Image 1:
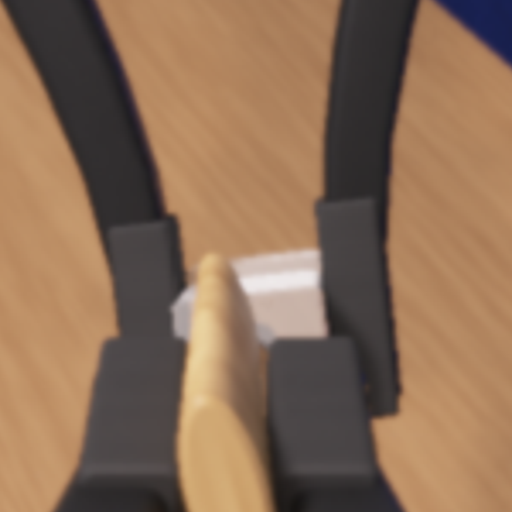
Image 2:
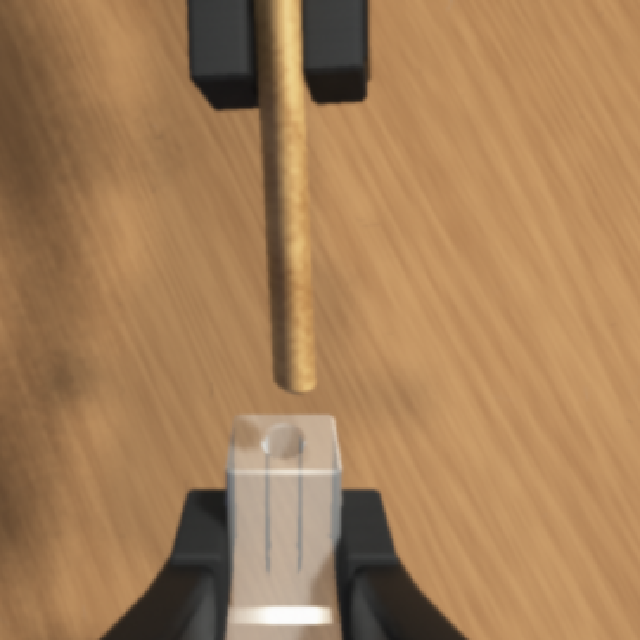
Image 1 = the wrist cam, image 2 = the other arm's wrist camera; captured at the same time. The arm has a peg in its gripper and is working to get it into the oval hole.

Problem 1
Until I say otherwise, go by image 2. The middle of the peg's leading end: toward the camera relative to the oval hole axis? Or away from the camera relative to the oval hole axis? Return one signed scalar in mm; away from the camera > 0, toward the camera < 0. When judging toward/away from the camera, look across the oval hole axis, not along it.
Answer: -11
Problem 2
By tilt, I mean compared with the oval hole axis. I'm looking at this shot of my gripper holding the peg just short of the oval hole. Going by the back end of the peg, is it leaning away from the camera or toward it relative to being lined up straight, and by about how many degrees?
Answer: Away from the camera, 4°
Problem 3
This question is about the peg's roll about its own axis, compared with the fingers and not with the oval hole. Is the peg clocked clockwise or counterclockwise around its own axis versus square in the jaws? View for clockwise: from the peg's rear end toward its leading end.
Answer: counterclockwise
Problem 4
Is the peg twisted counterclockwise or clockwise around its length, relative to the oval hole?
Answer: counterclockwise
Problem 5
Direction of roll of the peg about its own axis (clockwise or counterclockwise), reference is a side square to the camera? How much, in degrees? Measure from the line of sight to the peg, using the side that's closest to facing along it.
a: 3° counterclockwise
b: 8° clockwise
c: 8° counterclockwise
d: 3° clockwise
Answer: c
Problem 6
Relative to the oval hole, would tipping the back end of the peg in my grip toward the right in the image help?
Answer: Yes
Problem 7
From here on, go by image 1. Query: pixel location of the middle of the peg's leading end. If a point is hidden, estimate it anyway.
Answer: [228, 319]
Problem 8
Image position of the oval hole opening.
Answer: [258, 407]
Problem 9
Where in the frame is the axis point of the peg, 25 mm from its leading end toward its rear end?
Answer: [228, 369]
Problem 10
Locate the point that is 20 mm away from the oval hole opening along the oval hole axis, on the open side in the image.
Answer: [250, 438]
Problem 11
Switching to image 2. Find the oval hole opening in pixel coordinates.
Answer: [283, 440]
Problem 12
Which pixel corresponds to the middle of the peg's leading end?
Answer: [294, 384]
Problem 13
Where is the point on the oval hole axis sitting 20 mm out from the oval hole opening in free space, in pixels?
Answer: [283, 302]
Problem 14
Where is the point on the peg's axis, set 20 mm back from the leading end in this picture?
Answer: [287, 224]
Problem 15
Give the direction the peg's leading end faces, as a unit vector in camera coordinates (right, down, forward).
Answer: [0.05, 0.95, 0.30]
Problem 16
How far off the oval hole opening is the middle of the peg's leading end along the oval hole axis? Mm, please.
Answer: 12 mm
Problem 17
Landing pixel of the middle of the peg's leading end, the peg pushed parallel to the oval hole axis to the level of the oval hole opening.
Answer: [293, 467]
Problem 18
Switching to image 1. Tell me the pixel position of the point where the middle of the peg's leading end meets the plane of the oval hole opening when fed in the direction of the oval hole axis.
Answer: [234, 307]
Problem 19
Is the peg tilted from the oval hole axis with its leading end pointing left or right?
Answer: left
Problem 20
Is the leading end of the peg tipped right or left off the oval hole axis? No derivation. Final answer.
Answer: left
